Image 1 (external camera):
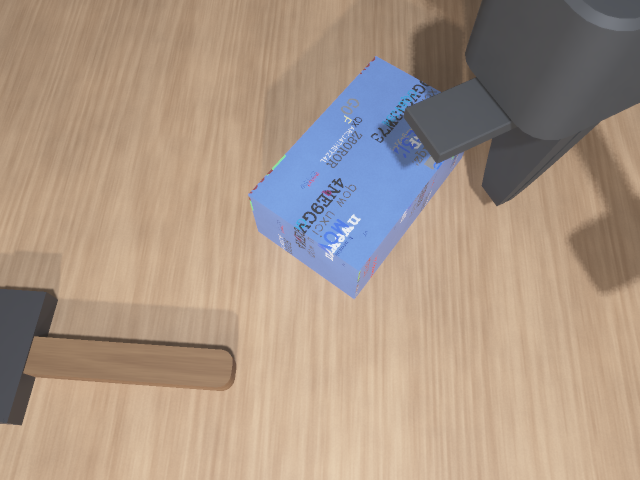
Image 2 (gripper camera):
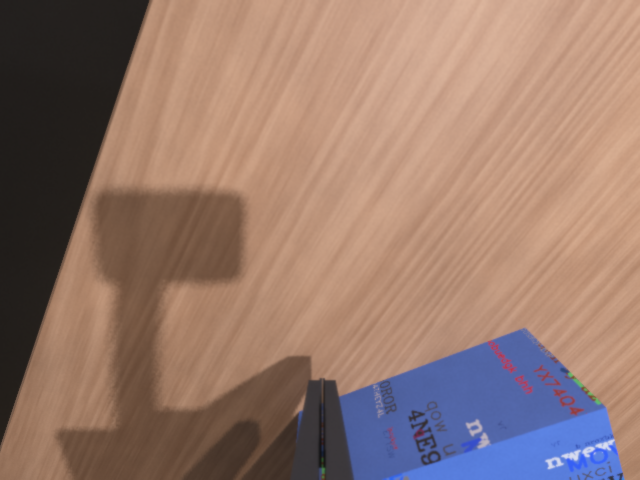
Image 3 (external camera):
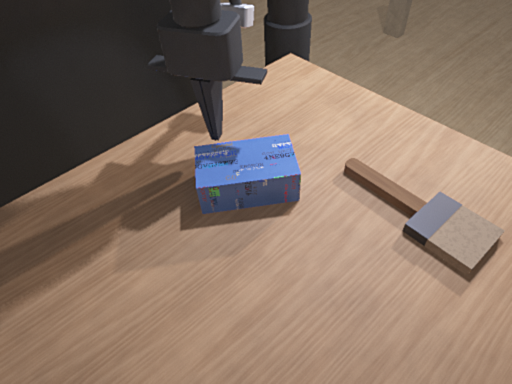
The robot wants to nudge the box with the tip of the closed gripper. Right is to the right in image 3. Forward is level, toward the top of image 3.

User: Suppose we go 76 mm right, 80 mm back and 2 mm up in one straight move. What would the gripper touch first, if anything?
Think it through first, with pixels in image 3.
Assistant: Path of the gripper's tip: (217, 137) to (281, 181)
Height above the table: 27 mm to 29 mm
After 24 mm, a finger hits the box at (230, 141).
Answer: The box
